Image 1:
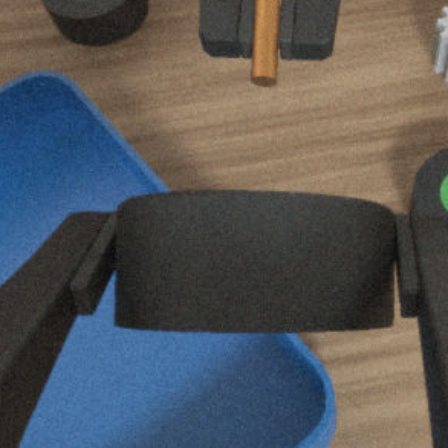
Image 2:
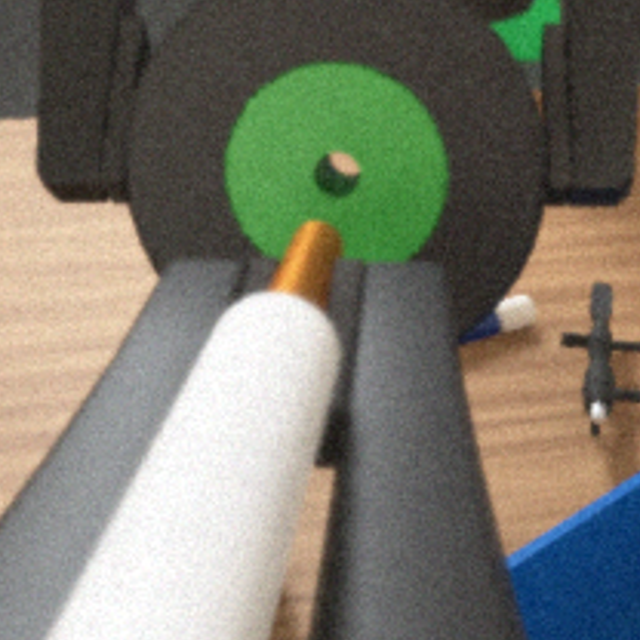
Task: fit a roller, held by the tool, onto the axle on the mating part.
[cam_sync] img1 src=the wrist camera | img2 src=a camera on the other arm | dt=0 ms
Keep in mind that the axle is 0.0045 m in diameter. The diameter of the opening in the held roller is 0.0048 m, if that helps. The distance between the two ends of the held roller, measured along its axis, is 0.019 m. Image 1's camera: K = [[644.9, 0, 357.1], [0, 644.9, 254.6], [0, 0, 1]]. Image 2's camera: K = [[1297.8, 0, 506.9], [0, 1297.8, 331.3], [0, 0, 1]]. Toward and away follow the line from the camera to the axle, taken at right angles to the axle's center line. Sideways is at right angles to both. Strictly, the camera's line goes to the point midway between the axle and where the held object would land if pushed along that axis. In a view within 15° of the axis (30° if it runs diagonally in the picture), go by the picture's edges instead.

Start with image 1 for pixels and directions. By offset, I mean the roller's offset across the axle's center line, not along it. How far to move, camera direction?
1.0 mm away from the camera.

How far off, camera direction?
1.0 mm too close to the camera.

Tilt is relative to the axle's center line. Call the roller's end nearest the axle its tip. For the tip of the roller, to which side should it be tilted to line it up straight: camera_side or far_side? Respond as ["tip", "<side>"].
["tip", "far_side"]

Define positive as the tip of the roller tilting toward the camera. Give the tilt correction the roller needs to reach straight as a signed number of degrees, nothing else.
-6

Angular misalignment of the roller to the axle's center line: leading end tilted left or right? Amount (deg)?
left, 2°

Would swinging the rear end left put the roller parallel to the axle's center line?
yes

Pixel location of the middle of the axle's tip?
(264, 81)

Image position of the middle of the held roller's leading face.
(260, 209)

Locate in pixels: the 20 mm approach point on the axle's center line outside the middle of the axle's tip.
(258, 194)

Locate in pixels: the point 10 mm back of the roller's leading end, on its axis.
(259, 269)

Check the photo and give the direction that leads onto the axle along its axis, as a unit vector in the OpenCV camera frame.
[0.02, -0.99, 0.15]

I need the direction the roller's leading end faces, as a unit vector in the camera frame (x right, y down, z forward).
[0.01, -1.00, 0.05]

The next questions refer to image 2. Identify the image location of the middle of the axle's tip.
(317, 245)

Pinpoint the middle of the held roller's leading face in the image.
(336, 175)

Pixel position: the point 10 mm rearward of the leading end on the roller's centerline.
(344, 163)

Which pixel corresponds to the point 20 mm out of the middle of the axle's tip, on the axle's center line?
(339, 190)

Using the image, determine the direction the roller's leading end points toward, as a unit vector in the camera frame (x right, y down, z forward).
[0.04, 0.25, -0.97]

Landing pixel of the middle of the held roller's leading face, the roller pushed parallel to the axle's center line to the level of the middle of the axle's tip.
(311, 236)

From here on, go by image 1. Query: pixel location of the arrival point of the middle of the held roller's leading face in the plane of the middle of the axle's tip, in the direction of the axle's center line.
(266, 79)
